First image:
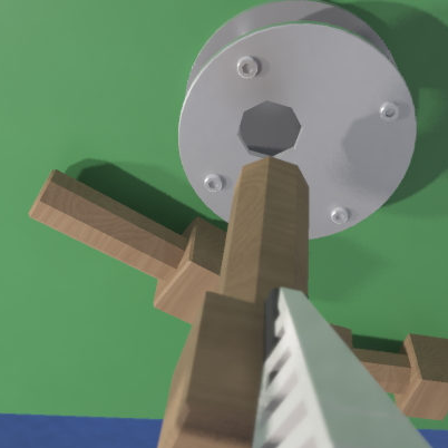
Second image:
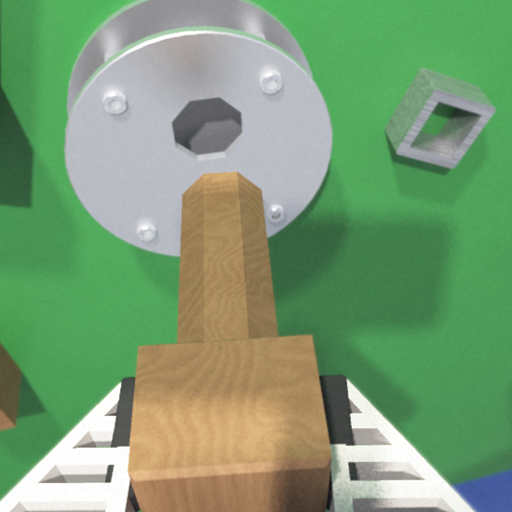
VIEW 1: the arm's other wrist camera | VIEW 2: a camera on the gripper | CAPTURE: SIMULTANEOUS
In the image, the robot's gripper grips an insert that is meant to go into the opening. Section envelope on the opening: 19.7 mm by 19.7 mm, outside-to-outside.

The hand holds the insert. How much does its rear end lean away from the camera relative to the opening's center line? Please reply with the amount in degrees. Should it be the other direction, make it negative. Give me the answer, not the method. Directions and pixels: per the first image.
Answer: 4.4

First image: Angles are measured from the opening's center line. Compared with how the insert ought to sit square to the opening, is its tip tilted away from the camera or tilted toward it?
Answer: Toward it

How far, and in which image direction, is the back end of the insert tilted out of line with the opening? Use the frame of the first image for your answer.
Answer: 4.6° to the left

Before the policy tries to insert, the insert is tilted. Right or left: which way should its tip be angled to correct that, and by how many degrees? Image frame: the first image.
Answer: Left, 4.6 degrees

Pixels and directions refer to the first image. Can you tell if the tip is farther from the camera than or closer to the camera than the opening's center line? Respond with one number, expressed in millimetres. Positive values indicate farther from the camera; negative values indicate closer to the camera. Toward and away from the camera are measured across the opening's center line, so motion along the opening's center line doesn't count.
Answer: 0.0
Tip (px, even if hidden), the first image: [271, 185]
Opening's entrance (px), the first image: [269, 131]
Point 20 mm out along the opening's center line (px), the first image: [271, 163]
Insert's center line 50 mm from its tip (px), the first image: [259, 326]
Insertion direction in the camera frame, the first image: [-0.03, -0.65, 0.76]
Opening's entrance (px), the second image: [208, 130]
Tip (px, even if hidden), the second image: [223, 202]
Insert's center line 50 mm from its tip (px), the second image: [229, 361]
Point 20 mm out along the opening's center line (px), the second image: [217, 173]
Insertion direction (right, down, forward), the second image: [-0.17, -0.74, 0.65]
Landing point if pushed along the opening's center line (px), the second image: [208, 130]
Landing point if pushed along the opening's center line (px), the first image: [269, 131]

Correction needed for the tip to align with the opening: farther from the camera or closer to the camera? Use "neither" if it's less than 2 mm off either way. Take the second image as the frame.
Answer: neither
